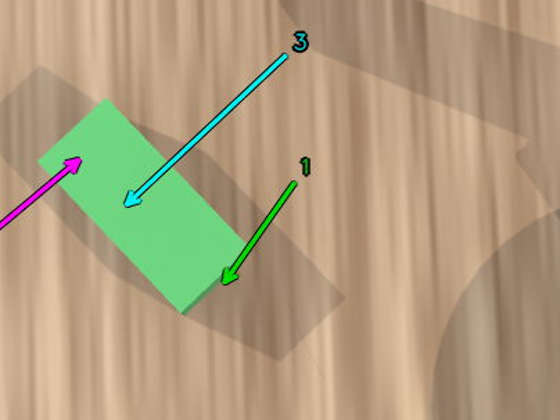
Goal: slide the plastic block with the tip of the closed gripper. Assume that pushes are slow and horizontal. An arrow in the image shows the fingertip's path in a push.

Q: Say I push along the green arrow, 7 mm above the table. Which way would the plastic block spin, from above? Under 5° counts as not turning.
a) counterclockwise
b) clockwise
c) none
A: b
